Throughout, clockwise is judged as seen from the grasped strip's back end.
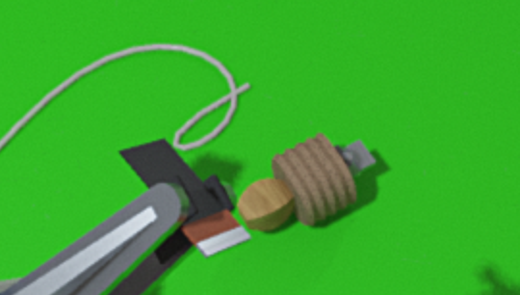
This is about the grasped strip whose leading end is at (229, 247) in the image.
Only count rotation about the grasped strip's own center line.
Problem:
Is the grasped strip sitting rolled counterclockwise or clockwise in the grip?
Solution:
clockwise
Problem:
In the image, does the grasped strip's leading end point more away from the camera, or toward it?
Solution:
toward
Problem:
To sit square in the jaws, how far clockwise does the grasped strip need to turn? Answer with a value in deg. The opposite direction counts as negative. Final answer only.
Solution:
-20
